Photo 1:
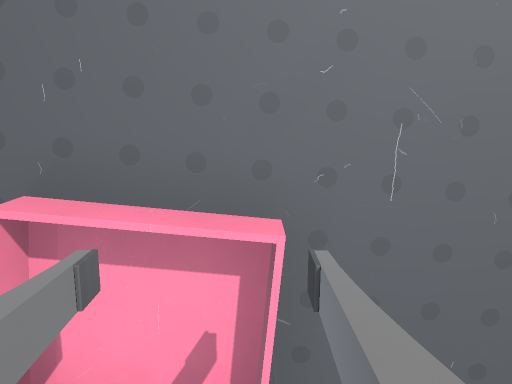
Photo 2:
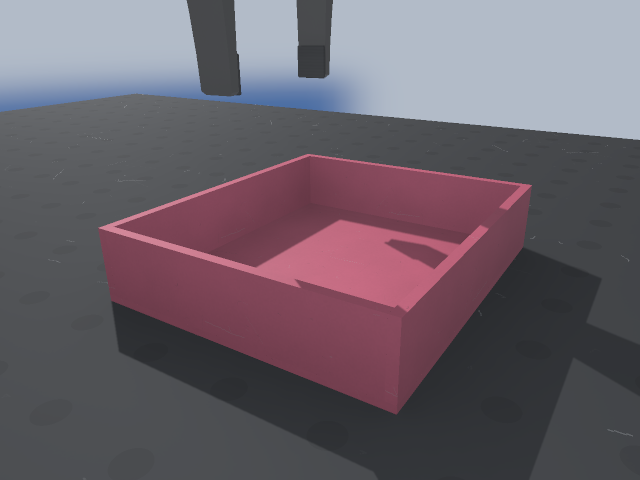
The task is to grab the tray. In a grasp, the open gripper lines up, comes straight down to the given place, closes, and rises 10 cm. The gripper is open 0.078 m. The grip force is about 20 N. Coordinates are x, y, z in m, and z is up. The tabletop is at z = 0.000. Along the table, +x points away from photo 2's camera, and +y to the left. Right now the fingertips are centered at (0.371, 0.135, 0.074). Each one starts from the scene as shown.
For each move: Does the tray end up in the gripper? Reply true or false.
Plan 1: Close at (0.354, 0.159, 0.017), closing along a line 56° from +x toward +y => true
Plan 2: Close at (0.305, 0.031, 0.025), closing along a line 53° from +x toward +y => true
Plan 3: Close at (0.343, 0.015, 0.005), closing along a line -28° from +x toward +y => false
